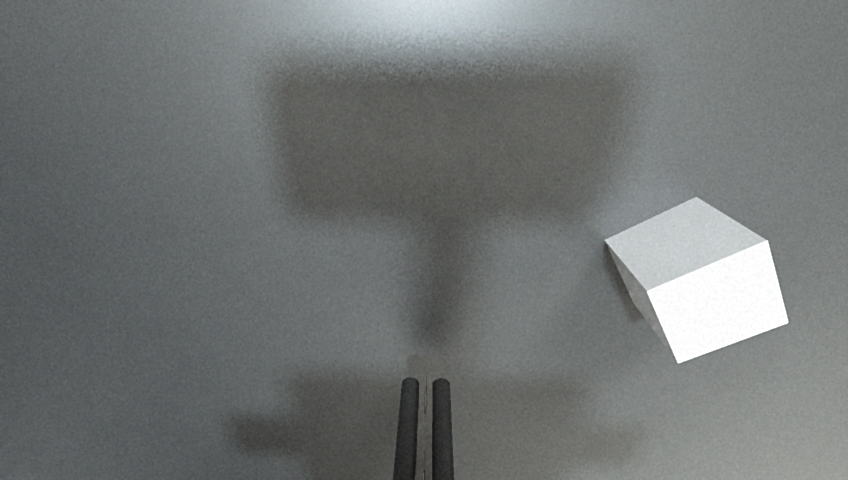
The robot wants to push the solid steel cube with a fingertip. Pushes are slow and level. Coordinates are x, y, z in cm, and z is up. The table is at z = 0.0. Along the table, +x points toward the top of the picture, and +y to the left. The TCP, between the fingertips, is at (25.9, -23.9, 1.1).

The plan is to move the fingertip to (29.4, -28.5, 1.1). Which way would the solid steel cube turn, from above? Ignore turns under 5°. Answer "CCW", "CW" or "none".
CW

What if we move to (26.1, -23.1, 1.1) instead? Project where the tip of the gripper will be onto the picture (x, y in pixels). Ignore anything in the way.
(392, 381)
